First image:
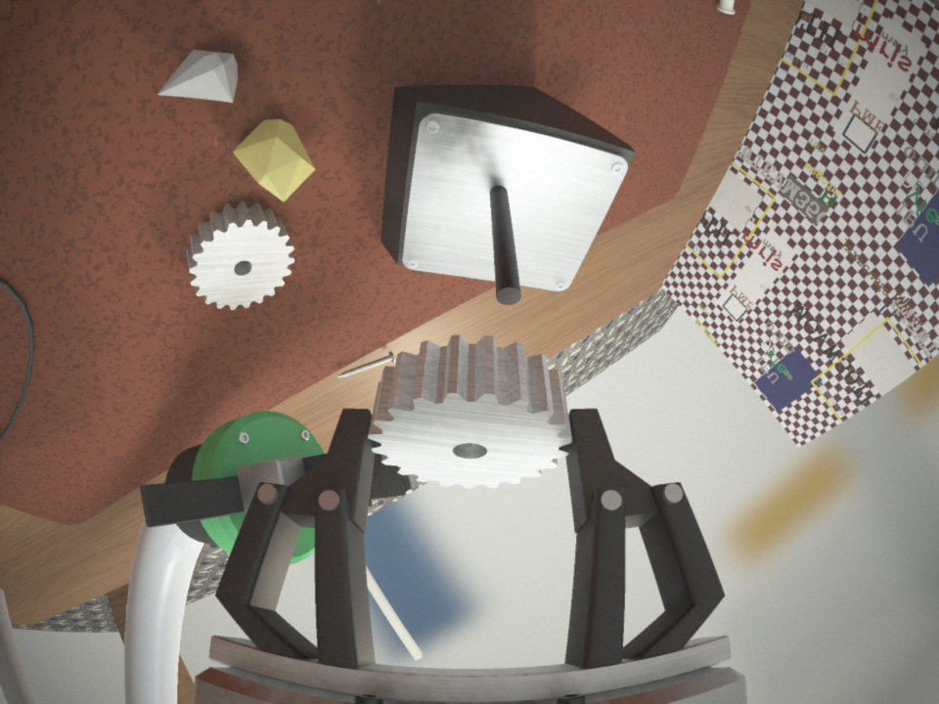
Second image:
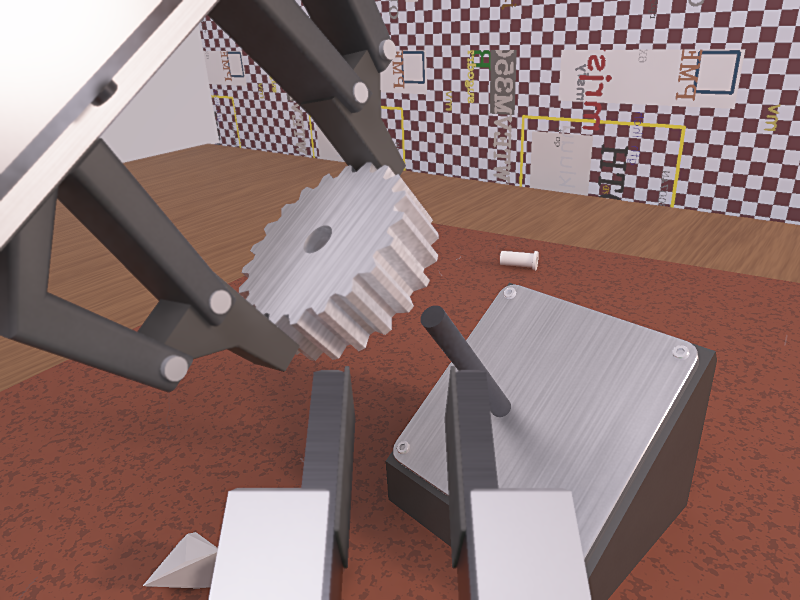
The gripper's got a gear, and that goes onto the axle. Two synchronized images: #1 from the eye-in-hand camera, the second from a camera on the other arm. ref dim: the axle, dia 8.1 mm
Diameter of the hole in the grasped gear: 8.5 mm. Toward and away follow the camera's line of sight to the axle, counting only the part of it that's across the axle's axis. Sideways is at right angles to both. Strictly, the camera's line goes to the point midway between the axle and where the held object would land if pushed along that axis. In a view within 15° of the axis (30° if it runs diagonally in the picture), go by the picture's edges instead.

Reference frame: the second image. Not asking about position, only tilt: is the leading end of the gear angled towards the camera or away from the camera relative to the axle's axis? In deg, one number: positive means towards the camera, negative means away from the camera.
4

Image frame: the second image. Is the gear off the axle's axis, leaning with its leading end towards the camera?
Yes

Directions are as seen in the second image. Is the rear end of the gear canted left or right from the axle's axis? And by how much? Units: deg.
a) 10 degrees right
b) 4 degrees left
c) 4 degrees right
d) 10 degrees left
b

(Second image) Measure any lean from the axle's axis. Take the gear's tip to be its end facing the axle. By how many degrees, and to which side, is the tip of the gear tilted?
4° to the right

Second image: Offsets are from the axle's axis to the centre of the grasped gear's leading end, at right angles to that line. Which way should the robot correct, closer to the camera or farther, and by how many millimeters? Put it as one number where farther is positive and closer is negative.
+7 mm

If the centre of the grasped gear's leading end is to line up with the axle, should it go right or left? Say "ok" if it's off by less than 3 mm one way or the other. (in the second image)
Right

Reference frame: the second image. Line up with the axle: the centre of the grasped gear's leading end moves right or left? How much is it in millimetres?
Right, 10 mm
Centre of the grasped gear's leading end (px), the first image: [471, 399]
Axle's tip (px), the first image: [508, 296]
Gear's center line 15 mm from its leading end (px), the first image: [469, 449]
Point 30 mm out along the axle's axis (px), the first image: [515, 375]
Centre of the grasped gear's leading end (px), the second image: [354, 276]
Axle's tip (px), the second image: [432, 316]
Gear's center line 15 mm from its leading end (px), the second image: [319, 240]
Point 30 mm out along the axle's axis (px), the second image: [387, 256]
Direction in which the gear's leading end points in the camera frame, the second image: [0.52, 0.56, 0.65]
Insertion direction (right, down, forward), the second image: [0.45, 0.56, 0.69]
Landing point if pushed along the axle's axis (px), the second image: [416, 350]
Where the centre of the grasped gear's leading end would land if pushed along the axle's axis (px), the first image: [470, 297]
